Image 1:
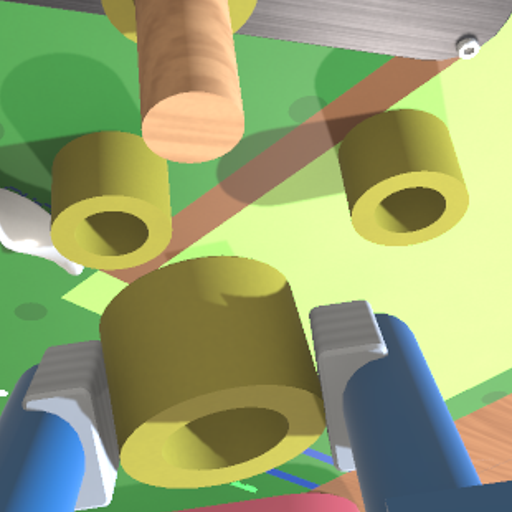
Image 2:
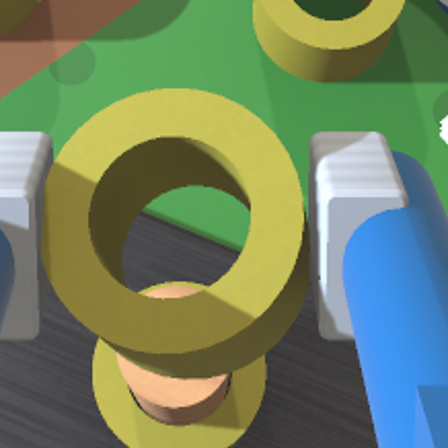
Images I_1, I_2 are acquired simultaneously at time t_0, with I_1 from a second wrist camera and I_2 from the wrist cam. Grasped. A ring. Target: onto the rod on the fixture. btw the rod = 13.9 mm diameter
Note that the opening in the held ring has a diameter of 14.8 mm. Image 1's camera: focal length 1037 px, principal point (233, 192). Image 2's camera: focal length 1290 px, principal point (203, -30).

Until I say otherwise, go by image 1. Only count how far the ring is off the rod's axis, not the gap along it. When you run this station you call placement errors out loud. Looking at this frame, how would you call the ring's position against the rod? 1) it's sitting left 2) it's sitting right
1
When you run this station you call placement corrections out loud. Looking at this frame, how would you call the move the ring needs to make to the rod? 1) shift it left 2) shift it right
2
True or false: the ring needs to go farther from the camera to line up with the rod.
False
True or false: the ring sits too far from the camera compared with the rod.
True
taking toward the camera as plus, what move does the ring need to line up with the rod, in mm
+6.1 mm
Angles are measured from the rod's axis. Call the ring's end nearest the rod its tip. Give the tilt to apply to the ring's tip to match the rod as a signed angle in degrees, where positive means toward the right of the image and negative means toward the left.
+7°
